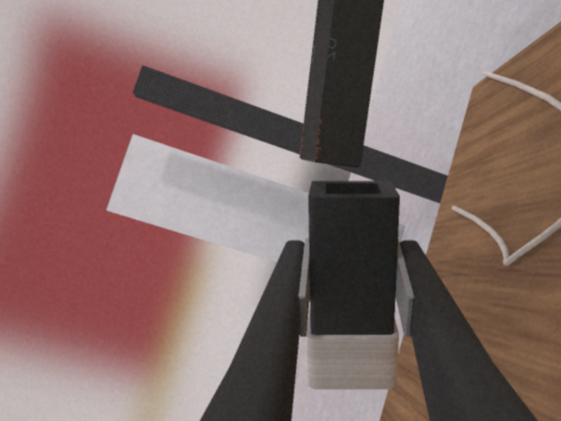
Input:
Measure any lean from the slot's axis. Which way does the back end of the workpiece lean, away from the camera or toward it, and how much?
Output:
Away from the camera, 7.0 degrees.

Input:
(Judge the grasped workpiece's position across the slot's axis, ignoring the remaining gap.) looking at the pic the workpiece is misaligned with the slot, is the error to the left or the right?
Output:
to the left

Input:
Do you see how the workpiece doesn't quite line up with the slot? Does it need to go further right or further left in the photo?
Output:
It needs to go further right.

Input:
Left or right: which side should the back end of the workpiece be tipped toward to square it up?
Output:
Left

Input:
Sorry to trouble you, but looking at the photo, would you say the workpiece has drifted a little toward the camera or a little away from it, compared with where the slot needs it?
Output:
away

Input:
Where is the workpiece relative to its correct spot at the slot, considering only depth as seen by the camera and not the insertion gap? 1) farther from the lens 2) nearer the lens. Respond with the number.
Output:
1
